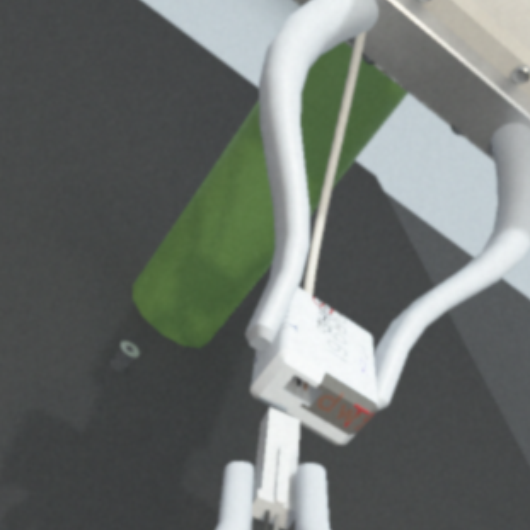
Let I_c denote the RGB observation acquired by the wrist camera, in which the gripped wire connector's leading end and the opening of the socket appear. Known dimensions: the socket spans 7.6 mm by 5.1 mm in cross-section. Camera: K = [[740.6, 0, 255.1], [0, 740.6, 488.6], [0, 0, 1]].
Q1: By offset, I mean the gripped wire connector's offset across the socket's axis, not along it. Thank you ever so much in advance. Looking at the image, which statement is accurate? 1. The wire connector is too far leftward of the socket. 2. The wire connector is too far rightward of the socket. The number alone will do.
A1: 1

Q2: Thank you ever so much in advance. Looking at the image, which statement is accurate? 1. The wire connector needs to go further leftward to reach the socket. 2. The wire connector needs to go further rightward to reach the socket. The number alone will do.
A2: 2

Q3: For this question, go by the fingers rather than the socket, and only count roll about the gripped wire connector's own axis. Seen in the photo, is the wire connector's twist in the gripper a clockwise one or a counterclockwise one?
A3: It's a clockwise twist.

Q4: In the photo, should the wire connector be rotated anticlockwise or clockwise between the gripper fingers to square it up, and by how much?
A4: It should be rotated 25° anticlockwise between the fingers.

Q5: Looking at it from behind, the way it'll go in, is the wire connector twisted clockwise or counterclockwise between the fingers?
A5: clockwise

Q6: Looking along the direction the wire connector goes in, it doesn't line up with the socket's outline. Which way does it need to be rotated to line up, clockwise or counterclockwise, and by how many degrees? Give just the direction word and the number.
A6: clockwise 8

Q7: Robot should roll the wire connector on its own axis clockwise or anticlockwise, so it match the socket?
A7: clockwise
